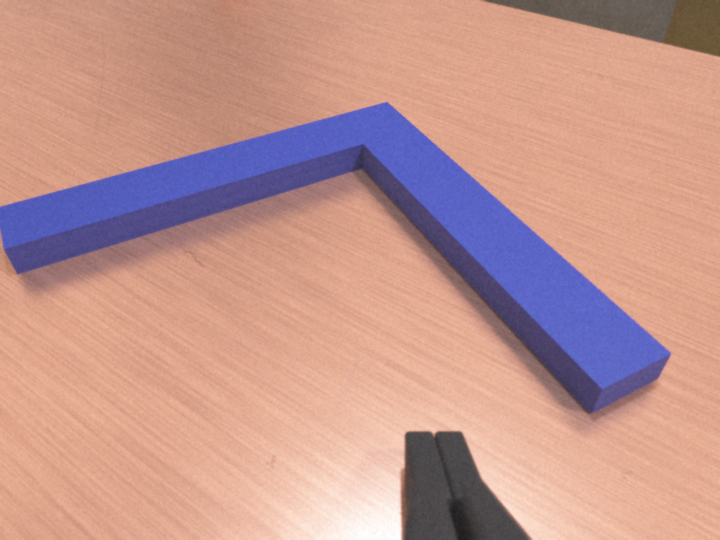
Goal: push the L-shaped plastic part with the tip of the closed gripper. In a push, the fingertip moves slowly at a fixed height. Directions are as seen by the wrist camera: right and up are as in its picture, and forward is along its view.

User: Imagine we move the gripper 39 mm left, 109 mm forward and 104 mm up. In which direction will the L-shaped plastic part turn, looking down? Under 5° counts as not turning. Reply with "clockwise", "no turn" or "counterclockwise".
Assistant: no turn
